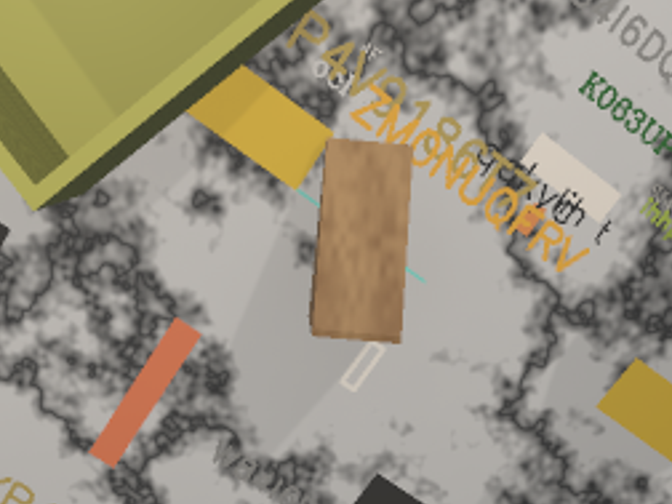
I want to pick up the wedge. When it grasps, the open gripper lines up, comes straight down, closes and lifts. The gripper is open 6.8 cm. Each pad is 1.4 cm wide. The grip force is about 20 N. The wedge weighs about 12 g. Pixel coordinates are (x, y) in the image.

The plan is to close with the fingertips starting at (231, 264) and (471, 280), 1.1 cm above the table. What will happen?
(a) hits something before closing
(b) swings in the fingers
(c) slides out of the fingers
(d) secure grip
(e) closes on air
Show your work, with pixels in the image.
Way in: clear.
The fingers overlap it by 1.5 cm from their tips.
Width at the pads: 2.3 cm
Once gripped, the pads press on it head-on.
Weight: about 12 g
Center of mass: (358, 262), 0.3 cm horizontally from the middle of where it's gripped
The pads can hold that.
Answer: d
